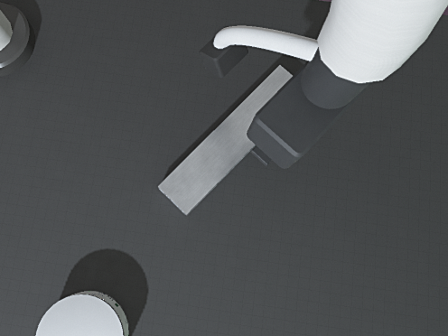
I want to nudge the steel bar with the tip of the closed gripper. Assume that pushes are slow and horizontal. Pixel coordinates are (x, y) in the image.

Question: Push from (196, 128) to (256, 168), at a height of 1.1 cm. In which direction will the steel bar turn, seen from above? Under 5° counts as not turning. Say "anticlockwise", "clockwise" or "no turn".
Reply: anticlockwise
